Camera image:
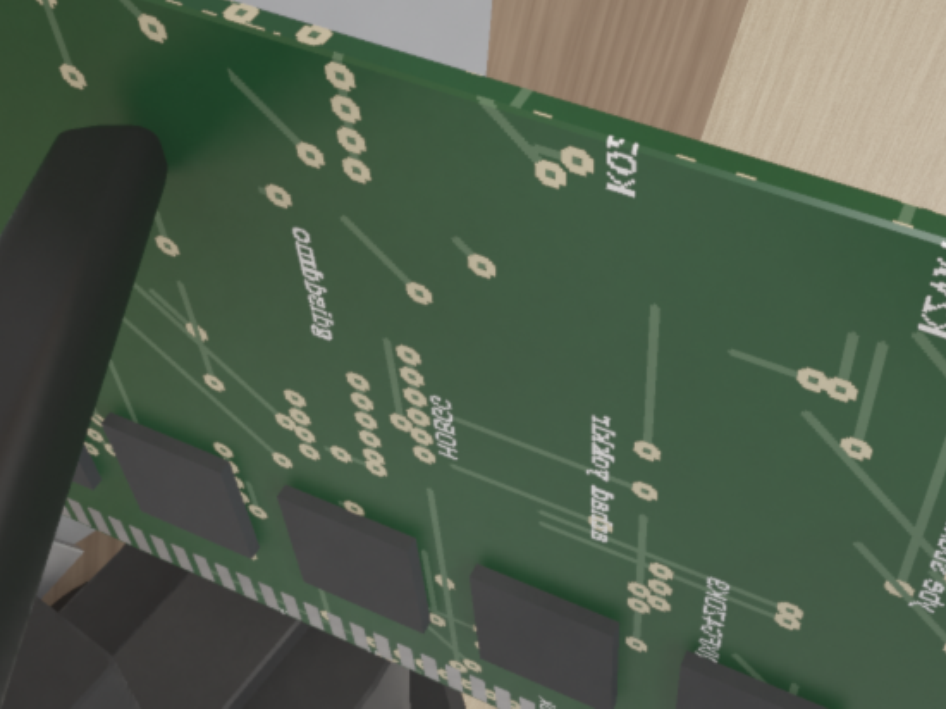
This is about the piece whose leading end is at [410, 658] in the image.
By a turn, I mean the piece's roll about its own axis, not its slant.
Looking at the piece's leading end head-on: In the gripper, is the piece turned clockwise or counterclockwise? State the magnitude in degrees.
counterclockwise, 25°
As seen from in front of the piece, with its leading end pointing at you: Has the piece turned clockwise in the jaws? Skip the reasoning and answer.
no
